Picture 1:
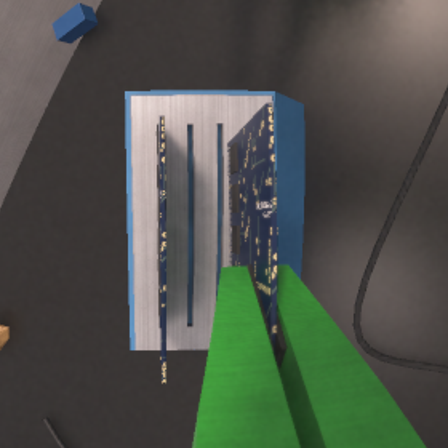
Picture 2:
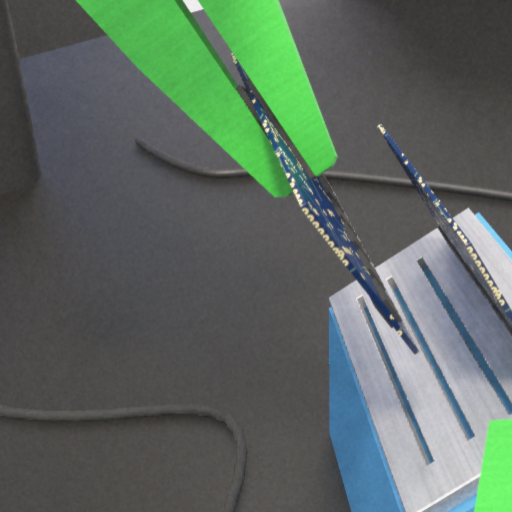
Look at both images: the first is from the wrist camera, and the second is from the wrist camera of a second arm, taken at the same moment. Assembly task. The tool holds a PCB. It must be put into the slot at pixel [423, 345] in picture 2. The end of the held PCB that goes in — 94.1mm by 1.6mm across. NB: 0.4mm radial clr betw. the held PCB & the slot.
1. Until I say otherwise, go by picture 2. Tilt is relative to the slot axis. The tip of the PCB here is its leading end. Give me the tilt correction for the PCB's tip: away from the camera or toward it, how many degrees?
Toward the camera, 9°

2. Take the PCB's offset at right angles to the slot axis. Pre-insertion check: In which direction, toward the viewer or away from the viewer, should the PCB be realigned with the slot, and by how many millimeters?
Toward the viewer, 8.1 mm

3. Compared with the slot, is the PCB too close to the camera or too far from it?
Too far

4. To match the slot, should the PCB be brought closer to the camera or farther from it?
Closer
